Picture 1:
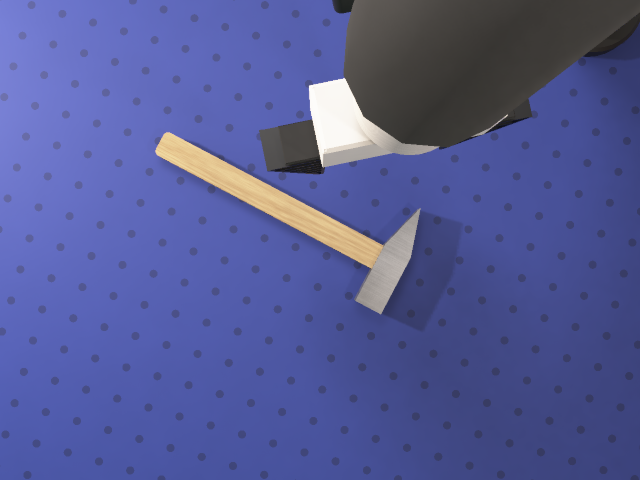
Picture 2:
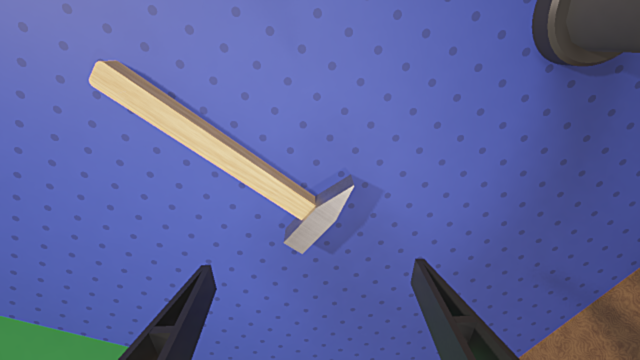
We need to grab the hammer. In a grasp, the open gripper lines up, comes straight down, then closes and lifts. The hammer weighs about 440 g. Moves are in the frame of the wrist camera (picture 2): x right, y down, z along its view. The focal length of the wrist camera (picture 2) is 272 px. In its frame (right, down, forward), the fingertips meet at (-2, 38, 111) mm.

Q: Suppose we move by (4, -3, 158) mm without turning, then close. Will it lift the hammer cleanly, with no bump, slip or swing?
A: No

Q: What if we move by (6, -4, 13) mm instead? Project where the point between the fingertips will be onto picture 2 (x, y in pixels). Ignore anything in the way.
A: (328, 254)

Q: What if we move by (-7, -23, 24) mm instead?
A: (301, 211)
